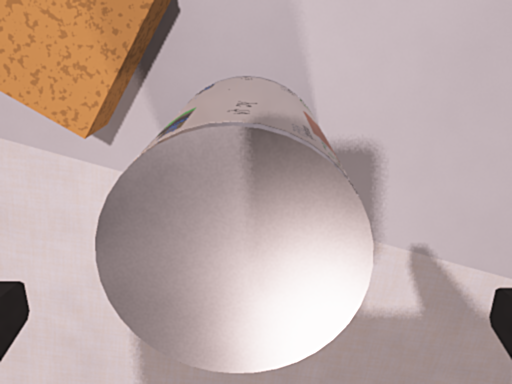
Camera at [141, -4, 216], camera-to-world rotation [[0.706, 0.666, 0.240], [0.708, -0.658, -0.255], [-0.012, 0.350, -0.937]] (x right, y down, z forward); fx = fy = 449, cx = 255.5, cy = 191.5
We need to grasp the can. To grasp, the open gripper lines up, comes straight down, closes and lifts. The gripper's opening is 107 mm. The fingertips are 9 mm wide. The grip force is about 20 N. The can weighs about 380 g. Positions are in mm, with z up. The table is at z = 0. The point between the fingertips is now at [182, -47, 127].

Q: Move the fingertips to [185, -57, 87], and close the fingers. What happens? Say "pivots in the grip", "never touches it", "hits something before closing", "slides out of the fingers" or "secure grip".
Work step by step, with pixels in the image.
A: Open fingertips: [75, 250] and [408, 254]
Their height above the table: 87 mm
Way in: clear.
The fingers overlap it by 23 mm from their tips.
Width at the pads: 73 mm
Once gripped, the pads press on it about 5° from head-on.
Weight: about 380 g
Center of mass: [242, 191], 9 mm horizontally from the middle of where it's gripped
The pads can hold that.
Answer: secure grip
